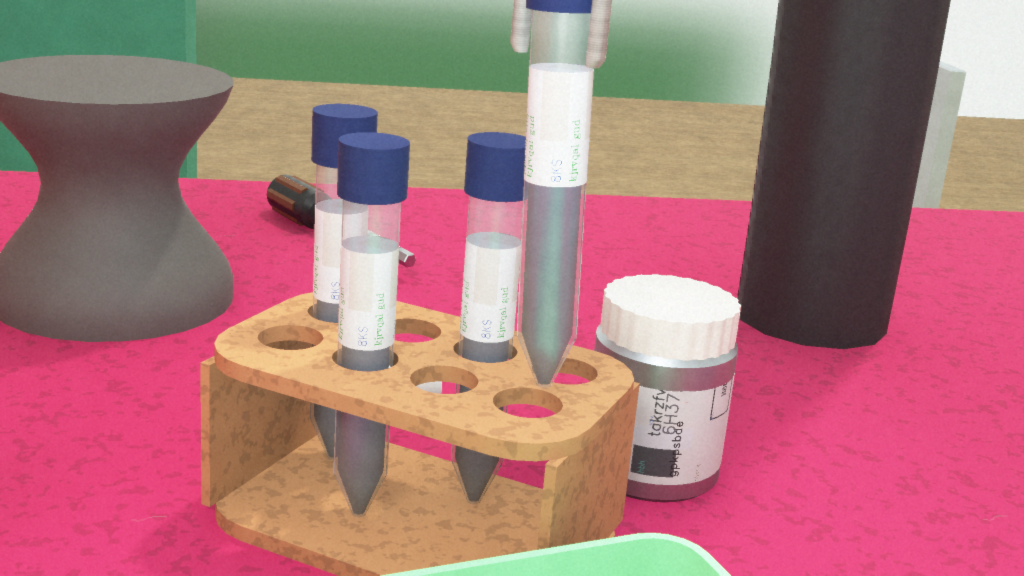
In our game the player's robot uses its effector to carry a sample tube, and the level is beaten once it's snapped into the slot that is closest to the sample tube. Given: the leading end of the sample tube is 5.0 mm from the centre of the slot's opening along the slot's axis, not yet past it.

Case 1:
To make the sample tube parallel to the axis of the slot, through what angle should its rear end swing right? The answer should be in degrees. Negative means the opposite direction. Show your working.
Tip at [543, 385]
50 mm back along its center line: [554, 197]
If it were straight, that would be at [561, 199]
The difference has a component of 7.6 px left
At about 4.07 px/mm, that's 7.6 / 4.07 = 1.9 mm
Its rear end leans asin(1.9 / 50) = 2° that way, so its tip points right
Answer: 2
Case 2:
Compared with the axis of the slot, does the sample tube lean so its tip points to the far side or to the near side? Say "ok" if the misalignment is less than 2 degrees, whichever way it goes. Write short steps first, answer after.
If it were straight, the sample tube would be seen about 66° from end-on
It's seen about 67° from end-on
Its rear end leans 67 - 66 = 1° to the far side, so its tip points to the near side
Answer: ok
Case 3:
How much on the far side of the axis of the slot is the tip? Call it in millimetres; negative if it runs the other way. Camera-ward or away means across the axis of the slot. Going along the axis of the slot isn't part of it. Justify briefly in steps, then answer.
Tip at [543, 385], slot at [527, 402]
Gap along the axis ≈ 5.0 mm
Pushed straight in, it lands at [542, 402]
Its miss has a component of 1.2 px to the far side
Scale that way ≈ 1.64 px/mm
Offset = 1.2 / 1.64 = 0.7 mm
Answer: 0.7
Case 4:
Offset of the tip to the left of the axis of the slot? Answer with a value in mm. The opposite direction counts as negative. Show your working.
Tip at [543, 385], slot at [527, 402]
Gap along the axis ≈ 5.0 mm
Pushed straight in, it lands at [542, 402]
Its miss has a component of 14.3 px right
Scale that way ≈ 3.85 px/mm
Offset = 14.3 / 3.85 = 3.7 mm
Answer: -3.7
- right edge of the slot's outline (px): [562, 405]
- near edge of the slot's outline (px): [526, 417]
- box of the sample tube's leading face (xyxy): [536, 382, 551, 387]
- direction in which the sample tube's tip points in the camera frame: [-0.04, 0.95, 0.32]
